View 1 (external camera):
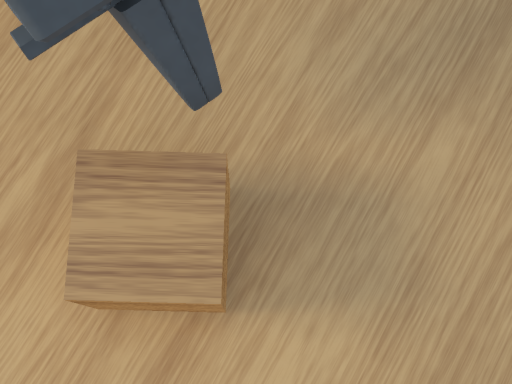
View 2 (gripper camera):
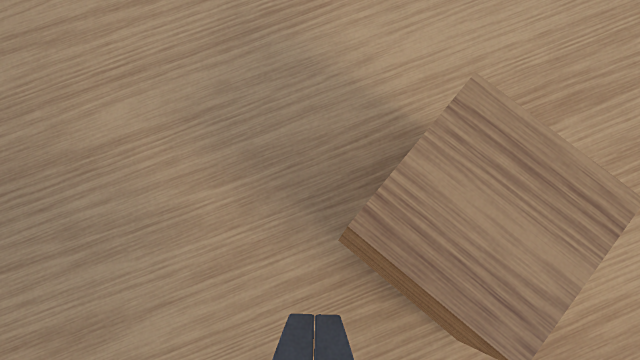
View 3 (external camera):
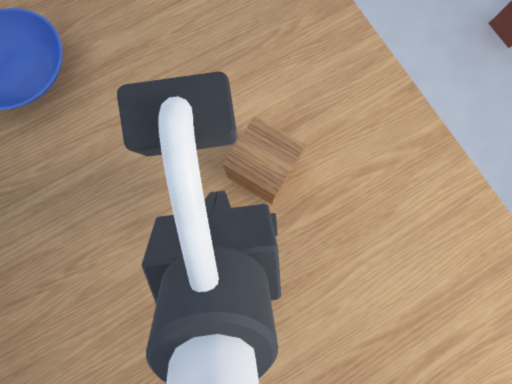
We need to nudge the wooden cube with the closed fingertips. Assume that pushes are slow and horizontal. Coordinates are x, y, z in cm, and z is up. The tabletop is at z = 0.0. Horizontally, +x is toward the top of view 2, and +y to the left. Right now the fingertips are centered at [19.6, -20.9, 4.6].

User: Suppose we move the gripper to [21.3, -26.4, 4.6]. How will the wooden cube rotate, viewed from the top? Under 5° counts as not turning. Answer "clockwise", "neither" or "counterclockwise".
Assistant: counterclockwise

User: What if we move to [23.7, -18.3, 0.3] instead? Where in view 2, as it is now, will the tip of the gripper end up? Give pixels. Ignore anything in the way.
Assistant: [244, 193]

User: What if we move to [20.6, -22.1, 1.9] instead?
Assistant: [351, 281]

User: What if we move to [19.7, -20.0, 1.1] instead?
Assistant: [287, 306]

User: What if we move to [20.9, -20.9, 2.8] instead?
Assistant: [314, 272]
